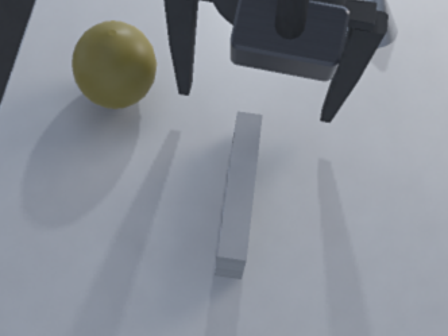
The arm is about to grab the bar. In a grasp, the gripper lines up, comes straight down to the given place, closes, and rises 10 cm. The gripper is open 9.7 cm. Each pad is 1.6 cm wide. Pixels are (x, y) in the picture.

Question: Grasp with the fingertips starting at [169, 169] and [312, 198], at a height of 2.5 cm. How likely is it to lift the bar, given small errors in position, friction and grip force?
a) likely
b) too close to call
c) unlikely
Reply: b
